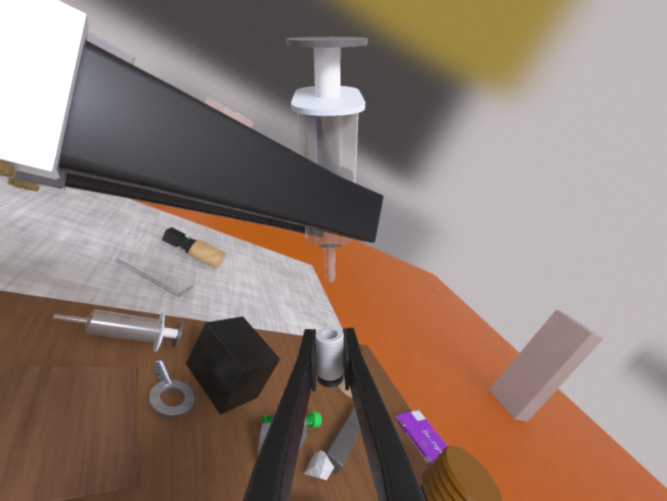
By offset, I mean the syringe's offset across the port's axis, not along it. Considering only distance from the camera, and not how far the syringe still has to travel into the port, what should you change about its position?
Move it farther from the camera
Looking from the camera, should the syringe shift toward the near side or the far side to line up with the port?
Far side
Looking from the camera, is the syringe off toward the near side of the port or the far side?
Near side
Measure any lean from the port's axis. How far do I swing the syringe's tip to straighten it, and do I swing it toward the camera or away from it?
15.5°, toward the camera
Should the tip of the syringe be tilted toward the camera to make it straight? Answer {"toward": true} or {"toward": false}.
{"toward": true}
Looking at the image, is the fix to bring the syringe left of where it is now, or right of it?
The fix is to bring it left.
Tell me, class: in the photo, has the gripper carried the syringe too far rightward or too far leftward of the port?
It has carried it too far rightward.
